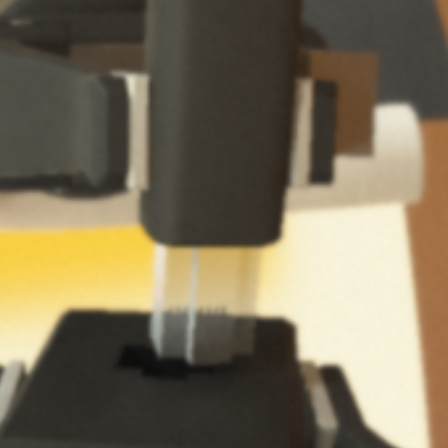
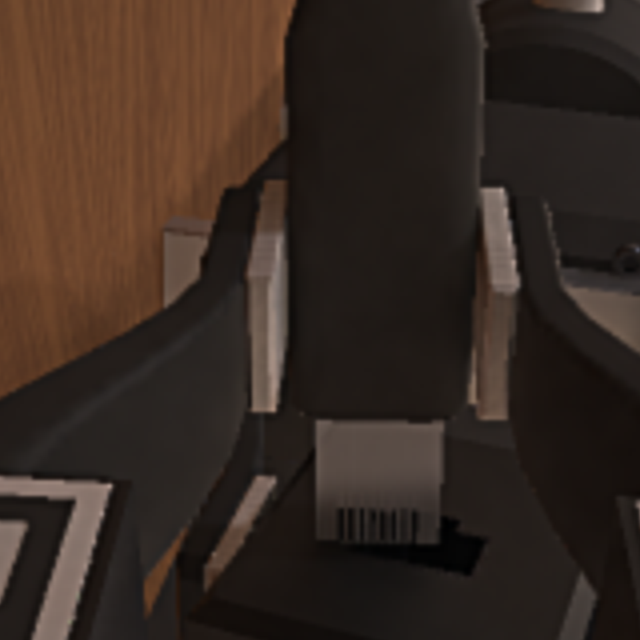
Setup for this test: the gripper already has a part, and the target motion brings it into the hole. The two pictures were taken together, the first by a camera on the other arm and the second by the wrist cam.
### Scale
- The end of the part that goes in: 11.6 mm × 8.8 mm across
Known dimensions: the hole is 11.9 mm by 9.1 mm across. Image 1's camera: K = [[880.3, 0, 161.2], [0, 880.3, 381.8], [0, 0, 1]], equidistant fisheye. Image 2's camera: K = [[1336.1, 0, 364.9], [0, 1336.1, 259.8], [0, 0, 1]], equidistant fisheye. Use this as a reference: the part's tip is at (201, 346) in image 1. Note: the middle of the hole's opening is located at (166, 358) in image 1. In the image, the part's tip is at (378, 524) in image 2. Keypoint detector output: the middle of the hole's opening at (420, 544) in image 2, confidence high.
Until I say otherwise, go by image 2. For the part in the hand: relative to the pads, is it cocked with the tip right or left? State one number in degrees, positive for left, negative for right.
-1
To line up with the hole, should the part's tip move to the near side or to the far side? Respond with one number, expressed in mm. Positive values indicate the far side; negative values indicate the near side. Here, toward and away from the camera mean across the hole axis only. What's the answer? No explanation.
-0.4
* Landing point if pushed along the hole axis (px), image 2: (377, 538)
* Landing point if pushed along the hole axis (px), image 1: (200, 358)
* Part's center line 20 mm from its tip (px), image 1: (211, 191)
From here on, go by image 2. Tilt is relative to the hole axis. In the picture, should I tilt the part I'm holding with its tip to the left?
Yes
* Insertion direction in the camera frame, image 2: [-0.06, 0.92, 0.39]
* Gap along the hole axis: 1.6 mm
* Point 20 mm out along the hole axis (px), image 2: (437, 363)
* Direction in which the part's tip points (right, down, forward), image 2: [-0.01, 0.92, 0.38]
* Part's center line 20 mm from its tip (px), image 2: (381, 340)
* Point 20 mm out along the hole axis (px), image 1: (166, 205)
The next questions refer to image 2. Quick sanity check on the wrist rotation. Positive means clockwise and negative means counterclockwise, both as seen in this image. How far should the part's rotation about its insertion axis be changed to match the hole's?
16°
